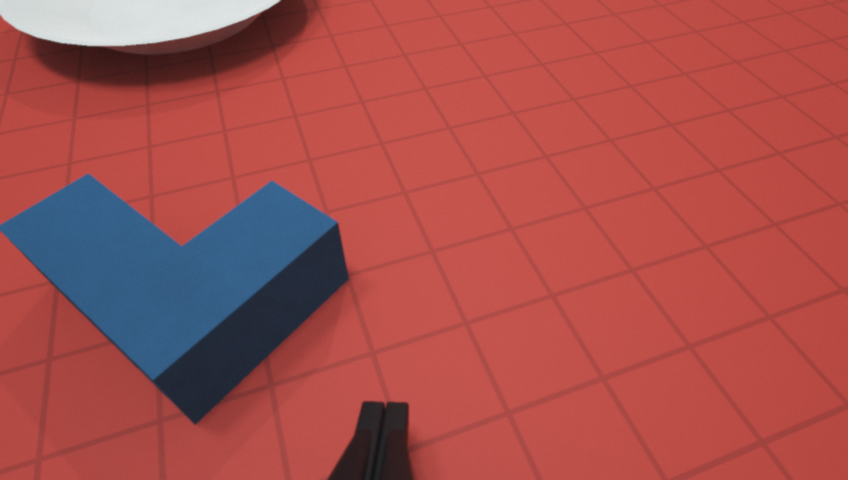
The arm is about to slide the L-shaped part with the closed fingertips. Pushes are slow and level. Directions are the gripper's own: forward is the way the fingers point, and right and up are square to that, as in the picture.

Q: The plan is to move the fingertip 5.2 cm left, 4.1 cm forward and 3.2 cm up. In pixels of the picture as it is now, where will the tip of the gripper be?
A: (226, 242)

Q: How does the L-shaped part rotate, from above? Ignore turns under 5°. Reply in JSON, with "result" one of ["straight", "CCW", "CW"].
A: {"result": "CCW"}

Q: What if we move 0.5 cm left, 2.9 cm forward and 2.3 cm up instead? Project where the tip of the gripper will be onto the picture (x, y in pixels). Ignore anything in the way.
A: (375, 286)

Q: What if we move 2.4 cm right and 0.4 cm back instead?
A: (488, 430)
